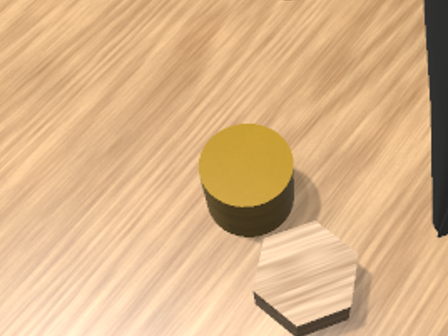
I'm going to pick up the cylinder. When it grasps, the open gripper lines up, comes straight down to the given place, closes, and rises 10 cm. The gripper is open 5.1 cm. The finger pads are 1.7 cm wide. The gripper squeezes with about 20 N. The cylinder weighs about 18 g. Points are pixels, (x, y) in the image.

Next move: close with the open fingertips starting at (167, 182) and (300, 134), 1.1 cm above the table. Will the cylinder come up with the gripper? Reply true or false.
true
